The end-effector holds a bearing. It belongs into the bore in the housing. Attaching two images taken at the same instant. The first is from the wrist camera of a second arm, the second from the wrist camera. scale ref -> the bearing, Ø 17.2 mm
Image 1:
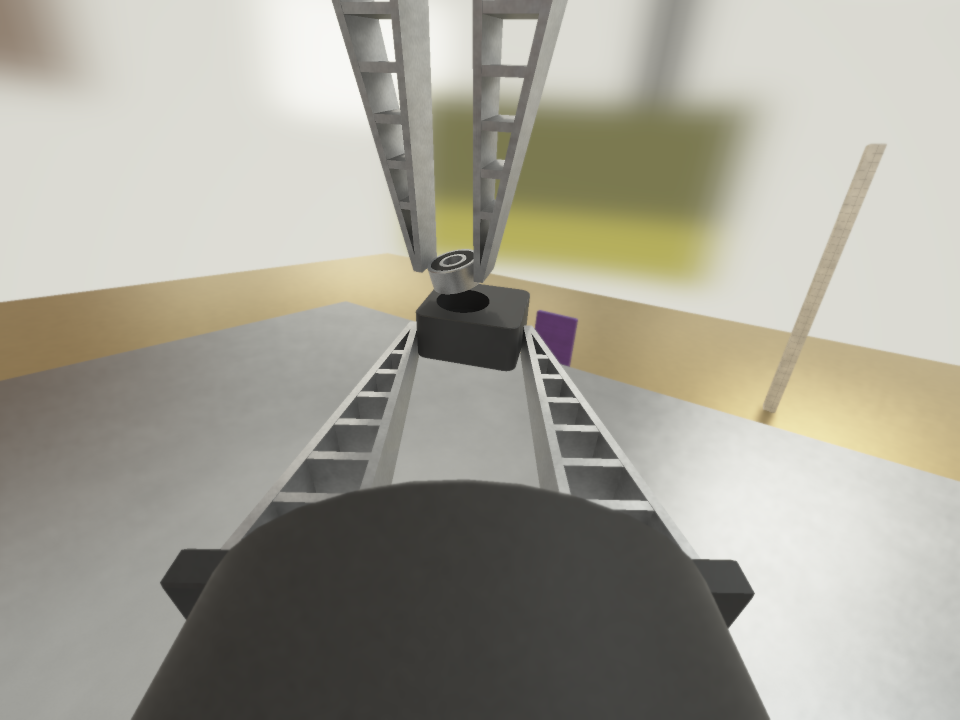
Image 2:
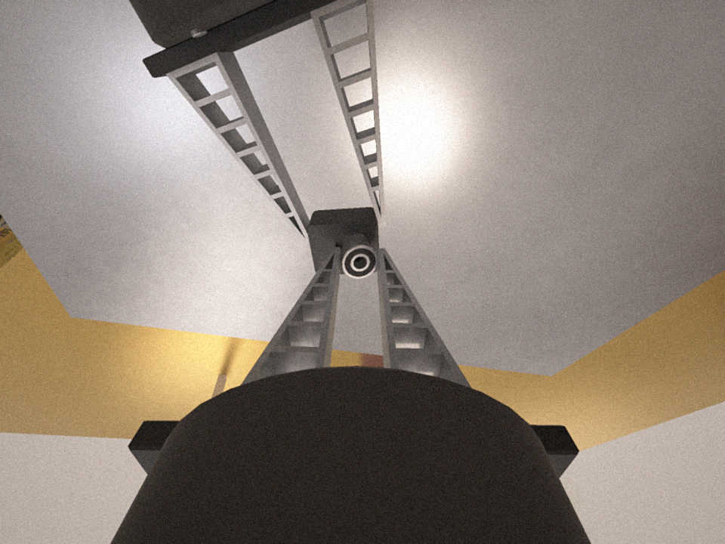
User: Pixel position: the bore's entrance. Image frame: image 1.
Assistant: [463, 300]
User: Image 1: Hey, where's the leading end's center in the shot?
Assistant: [458, 281]
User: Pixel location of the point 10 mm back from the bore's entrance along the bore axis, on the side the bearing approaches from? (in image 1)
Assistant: [463, 272]
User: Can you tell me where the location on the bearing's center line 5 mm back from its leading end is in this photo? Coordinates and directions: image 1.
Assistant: [454, 267]
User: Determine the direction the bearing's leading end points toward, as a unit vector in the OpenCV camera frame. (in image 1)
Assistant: [0.22, 0.78, 0.58]
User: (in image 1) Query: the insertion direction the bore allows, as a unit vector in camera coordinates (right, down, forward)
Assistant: [-0.04, 0.83, 0.56]
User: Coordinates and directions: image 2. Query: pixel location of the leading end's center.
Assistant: [356, 255]
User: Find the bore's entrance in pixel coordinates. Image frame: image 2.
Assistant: [353, 248]
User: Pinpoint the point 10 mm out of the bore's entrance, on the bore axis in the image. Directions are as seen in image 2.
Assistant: [352, 259]
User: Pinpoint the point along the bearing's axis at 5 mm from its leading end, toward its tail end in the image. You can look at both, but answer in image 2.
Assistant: [359, 260]
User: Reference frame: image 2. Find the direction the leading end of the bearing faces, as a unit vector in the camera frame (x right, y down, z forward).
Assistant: [-0.23, -0.47, 0.85]
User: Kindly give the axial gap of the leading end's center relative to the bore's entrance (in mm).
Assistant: 6.7 mm
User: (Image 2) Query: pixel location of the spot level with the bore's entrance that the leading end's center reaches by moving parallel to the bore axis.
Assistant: [356, 248]
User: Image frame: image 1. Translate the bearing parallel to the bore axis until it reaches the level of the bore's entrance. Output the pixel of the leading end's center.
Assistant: [458, 299]
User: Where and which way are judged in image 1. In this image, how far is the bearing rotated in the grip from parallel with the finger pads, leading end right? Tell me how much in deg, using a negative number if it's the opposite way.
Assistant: 13.0
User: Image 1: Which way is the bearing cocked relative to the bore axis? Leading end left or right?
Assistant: right
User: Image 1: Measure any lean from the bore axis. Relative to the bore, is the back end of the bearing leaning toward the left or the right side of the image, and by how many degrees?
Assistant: Toward the left side, 14.7 degrees
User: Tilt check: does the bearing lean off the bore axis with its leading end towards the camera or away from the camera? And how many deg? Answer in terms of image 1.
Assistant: away, 2.1°
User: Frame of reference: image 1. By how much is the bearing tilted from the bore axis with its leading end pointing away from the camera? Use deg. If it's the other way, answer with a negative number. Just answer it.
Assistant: 2.1
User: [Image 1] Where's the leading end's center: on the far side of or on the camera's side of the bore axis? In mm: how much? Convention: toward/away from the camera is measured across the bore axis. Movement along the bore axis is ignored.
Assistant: far side, 0.7 mm
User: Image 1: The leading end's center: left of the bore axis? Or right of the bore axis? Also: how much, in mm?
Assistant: left, 1.6 mm
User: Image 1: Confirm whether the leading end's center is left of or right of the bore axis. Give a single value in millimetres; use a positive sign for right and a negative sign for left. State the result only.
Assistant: -1.6
